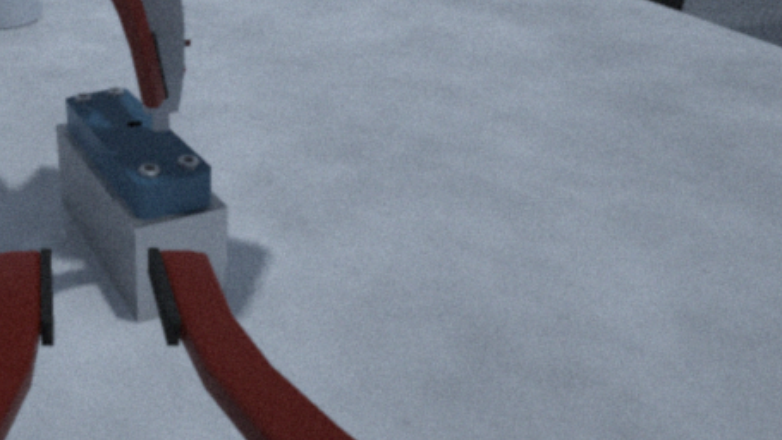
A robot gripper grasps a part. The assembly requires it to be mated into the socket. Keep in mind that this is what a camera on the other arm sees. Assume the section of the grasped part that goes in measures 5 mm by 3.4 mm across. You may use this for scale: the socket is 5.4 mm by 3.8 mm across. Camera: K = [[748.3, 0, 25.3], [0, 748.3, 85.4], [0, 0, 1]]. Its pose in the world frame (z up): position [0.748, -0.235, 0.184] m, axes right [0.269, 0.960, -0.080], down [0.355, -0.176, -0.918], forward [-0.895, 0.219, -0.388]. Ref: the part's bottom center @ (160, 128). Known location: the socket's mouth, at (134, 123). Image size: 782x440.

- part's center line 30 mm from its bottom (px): (161, 33)
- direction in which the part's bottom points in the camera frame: [0.07, 0.90, 0.43]
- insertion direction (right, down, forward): [0.08, 0.92, 0.39]
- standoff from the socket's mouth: 7.2 mm
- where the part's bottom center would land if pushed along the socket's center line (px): (160, 150)
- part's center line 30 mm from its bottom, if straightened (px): (159, 31)
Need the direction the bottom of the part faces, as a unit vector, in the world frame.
[-0.04, 0.00, -1.00]
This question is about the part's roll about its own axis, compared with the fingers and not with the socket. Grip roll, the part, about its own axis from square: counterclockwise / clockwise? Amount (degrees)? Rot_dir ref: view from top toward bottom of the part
Can't tell exactly from this view: somewhere between 8° counterclockwise and 55° counterclockwise. I'd look again from closer, or from another side.
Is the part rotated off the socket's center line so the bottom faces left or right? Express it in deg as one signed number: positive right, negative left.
-1
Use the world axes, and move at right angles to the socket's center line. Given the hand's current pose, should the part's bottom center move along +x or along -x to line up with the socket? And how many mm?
-x, 19.8 mm
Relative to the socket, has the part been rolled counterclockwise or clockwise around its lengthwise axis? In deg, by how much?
Can't tell exactly from this view: somewhere between 50° clockwise and 4° clockwise. I'd look again from closer, or from another side.
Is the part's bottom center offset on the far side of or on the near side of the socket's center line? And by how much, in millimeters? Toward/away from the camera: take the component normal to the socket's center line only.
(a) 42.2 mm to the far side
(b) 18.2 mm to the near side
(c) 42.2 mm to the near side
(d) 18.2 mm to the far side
b
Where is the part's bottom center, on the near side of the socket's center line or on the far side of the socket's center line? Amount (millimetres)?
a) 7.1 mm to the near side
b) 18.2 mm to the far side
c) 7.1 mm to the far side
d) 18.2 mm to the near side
d
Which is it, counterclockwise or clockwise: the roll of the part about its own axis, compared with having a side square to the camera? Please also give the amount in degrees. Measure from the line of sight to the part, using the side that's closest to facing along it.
Hard to tell from this view: probably between 1° counterclockwise and 47° counterclockwise. I'd look again from closer, or from another side.
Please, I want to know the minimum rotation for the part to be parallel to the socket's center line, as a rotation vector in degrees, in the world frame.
[0, -3, 0]
